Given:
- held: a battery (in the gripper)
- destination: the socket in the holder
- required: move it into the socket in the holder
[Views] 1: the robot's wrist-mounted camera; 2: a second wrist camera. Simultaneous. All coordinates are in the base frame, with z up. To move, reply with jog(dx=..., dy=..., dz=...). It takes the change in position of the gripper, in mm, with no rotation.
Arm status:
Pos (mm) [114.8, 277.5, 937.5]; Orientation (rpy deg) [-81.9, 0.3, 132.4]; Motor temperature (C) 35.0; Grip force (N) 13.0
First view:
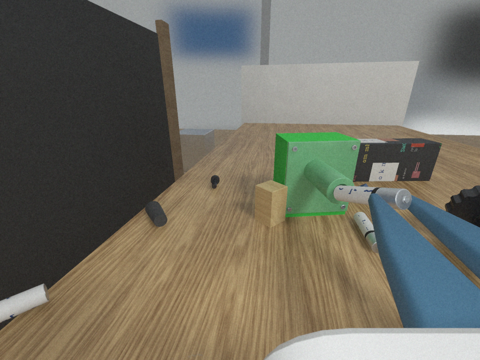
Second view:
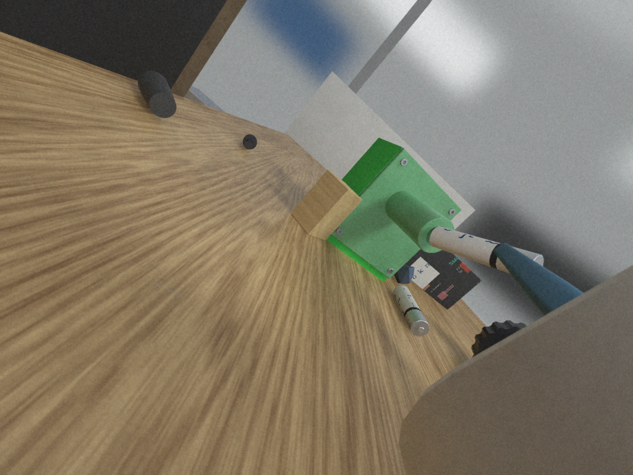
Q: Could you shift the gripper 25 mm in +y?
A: jog(dx=0.0, dy=25.0, dz=0.0)
